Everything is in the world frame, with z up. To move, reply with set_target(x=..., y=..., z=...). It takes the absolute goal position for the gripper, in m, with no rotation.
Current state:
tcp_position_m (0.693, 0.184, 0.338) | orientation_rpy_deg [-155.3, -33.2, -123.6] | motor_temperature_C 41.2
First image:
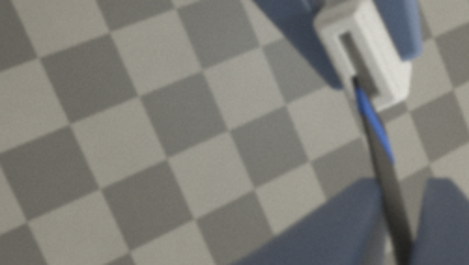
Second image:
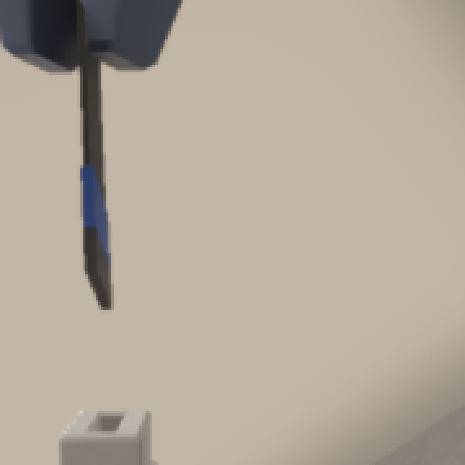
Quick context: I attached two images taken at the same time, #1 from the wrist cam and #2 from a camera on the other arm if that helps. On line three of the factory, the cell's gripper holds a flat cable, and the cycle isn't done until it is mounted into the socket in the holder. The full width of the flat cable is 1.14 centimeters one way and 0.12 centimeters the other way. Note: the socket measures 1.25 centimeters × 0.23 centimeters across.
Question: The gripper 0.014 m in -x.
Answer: set_target(x=0.679, y=0.184, z=0.338)
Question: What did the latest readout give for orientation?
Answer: [-155.3, -33.2, -123.6]
